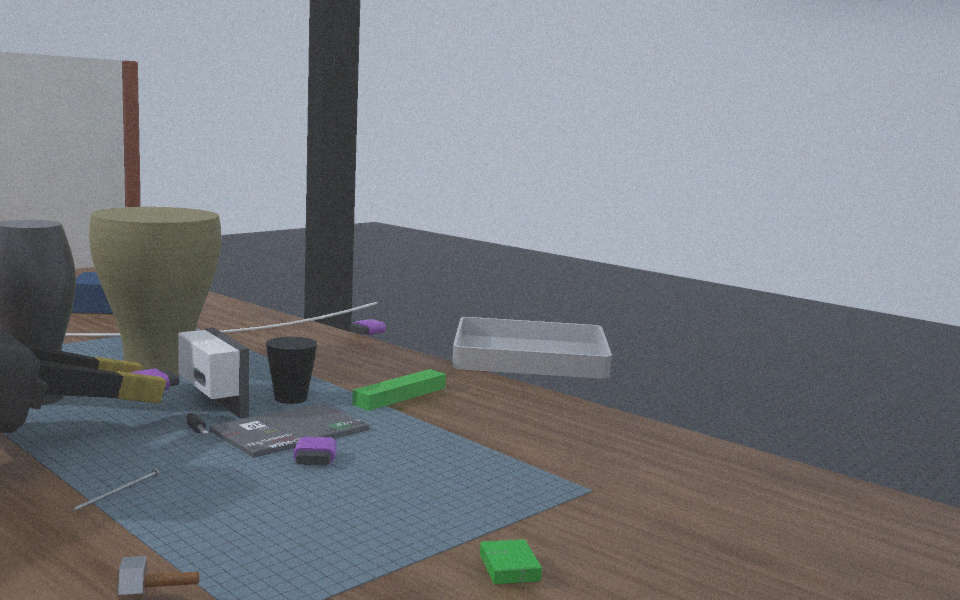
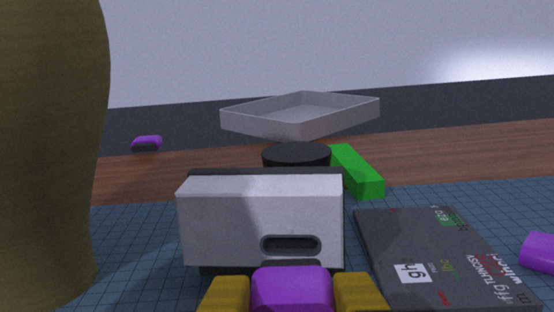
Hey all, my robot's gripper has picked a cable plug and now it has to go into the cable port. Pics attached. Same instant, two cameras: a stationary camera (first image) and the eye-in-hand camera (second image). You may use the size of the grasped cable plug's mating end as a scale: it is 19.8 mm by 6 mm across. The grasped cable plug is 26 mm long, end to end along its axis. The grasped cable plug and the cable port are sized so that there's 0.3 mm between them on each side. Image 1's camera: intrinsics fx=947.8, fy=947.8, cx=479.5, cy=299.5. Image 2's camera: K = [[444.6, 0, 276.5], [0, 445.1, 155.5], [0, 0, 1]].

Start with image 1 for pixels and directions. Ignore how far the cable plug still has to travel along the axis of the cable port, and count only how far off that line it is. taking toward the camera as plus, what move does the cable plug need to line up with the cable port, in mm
-3 mm
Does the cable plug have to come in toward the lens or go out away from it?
out
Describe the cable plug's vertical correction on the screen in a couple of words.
Move it down
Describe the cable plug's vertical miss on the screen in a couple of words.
Too far up
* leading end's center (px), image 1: [172, 377]
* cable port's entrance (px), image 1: [199, 376]
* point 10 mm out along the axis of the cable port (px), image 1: [184, 378]
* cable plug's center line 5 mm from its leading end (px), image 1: [165, 378]
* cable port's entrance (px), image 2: [290, 245]
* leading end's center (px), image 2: [290, 266]
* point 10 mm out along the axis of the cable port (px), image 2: [287, 259]
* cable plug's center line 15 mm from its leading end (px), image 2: [291, 293]
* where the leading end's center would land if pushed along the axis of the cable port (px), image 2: [295, 238]
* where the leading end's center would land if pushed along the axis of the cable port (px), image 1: [200, 373]
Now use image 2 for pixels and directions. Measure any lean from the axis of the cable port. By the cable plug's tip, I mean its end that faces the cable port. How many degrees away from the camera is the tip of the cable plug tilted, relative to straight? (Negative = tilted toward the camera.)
2°
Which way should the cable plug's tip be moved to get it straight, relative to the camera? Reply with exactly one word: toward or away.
toward
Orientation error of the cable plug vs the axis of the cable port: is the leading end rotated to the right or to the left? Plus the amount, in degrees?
left, 6°
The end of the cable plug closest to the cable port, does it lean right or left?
It leans left.
